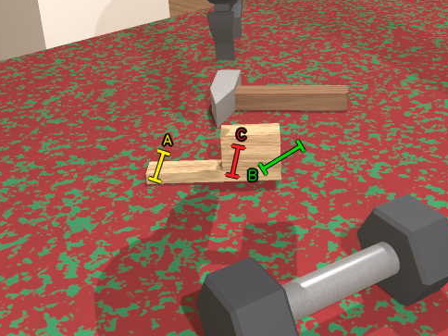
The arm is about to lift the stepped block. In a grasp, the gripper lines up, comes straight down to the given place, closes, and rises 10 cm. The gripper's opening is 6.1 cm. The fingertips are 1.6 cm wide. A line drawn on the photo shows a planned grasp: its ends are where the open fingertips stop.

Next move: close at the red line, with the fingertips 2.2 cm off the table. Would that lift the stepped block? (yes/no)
yes
